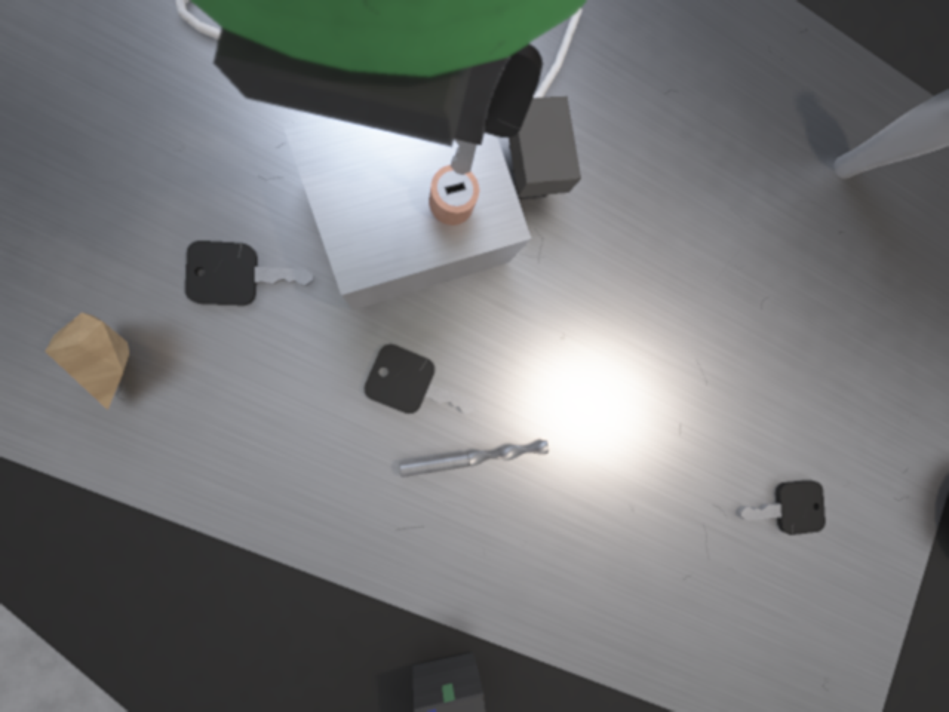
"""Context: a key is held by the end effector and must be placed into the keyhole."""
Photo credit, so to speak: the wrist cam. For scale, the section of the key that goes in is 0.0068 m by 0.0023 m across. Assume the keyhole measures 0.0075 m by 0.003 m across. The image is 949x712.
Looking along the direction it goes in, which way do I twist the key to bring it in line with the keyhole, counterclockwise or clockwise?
Twist it 32° counterclockwise.
